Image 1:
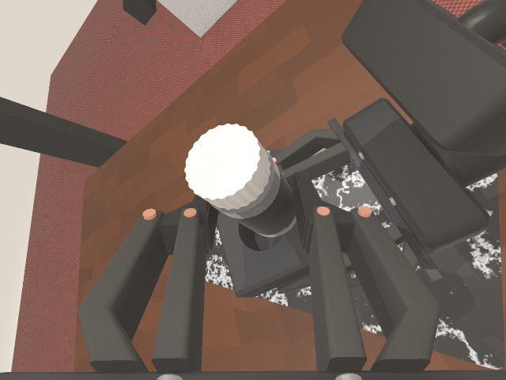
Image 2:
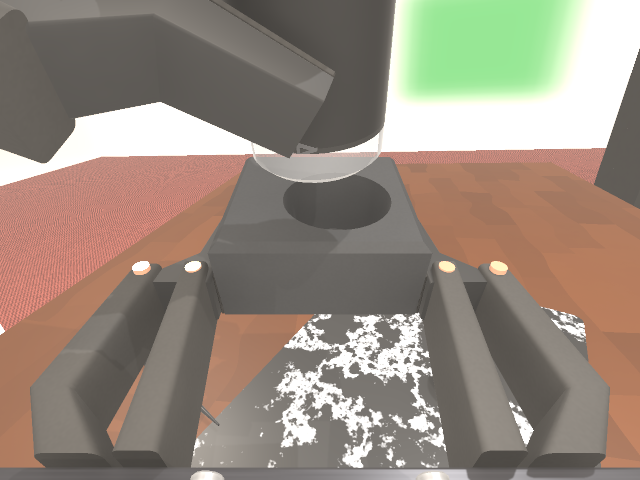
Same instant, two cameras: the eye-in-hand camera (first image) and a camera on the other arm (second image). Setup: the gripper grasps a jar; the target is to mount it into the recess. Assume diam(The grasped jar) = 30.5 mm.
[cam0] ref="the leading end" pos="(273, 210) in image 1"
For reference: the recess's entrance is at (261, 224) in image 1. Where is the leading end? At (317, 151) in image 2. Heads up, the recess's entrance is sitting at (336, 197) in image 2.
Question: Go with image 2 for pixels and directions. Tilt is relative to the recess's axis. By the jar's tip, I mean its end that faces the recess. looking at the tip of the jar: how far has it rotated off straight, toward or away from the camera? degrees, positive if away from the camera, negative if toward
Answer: +6°
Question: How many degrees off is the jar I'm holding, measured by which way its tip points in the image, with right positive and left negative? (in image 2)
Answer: 3°
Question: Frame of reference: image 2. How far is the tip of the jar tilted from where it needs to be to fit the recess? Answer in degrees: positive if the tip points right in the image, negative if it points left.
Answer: +3°
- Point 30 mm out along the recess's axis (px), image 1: (239, 211)
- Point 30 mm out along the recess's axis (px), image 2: (340, 101)
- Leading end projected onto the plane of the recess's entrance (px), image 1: (287, 220)
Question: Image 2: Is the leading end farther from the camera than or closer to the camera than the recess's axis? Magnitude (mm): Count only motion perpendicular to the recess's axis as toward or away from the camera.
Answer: 17.3 mm closer
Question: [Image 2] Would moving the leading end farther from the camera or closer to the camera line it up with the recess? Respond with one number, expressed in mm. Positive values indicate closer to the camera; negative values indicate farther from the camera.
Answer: -17.3
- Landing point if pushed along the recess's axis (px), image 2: (318, 229)
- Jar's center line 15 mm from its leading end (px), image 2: (313, 86)
